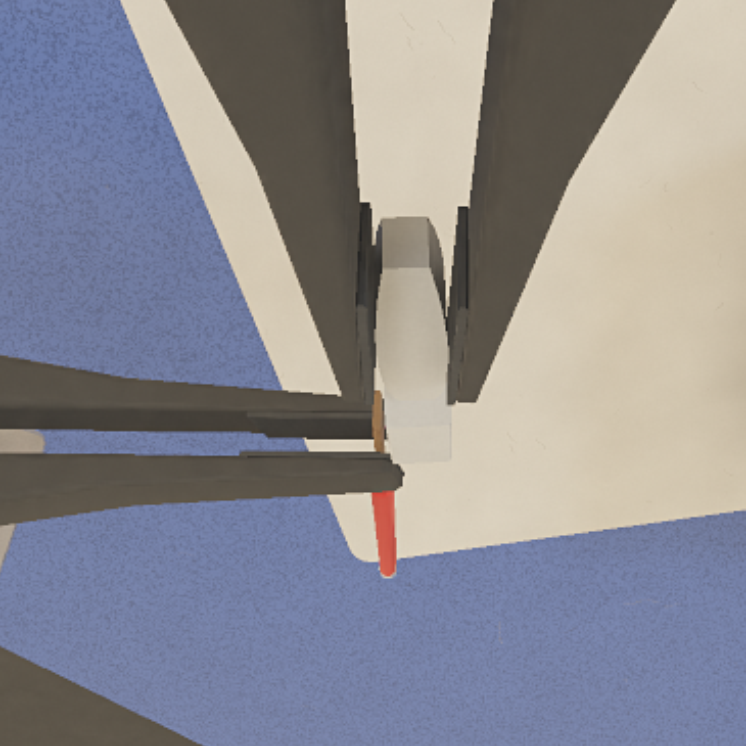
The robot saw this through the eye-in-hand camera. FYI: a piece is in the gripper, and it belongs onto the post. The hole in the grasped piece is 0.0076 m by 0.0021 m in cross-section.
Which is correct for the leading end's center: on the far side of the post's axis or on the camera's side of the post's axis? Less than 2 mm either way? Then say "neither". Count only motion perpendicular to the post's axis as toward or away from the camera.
camera's side

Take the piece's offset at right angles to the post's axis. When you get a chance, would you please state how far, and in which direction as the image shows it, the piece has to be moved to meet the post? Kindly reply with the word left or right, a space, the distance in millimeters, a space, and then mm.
left 8 mm

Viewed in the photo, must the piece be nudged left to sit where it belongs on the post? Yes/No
Yes

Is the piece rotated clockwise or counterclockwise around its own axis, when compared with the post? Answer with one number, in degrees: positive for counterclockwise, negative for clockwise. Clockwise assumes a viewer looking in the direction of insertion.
3

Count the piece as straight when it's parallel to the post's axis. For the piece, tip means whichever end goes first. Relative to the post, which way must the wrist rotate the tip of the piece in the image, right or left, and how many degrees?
Left, 3 degrees

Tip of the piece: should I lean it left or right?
Left.
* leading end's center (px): [420, 421]
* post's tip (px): [376, 408]
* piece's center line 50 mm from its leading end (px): [410, 302]
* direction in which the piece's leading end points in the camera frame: [-0.07, 0.41, 0.91]
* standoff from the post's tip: 1 mm
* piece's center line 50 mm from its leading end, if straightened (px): [426, 298]
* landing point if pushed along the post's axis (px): [420, 422]
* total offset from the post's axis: 9 mm
